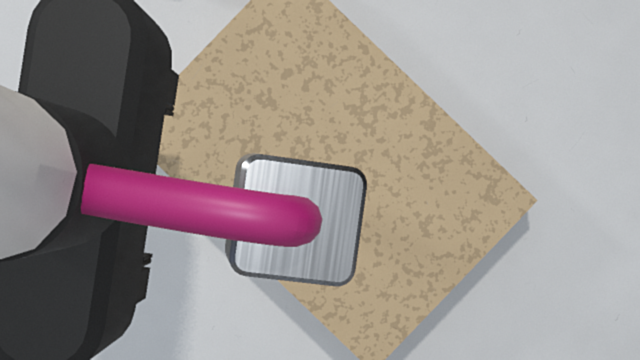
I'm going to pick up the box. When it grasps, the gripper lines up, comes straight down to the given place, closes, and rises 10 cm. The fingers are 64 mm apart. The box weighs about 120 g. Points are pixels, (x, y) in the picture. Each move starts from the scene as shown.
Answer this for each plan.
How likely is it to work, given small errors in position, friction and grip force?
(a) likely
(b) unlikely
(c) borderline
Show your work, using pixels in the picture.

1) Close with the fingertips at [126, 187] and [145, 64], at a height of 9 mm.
Way in: clear.
The fingers overlap it by 14 mm from their tips.
They meet a corner or a slope.
That's too steep for friction to hold.
Answer: b

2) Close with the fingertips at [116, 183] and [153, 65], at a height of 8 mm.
Way in: clear.
The fingers overlap it by 14 mm from their tips.
They meet a corner or a slope.
That's too steep for friction to hold.
Answer: b
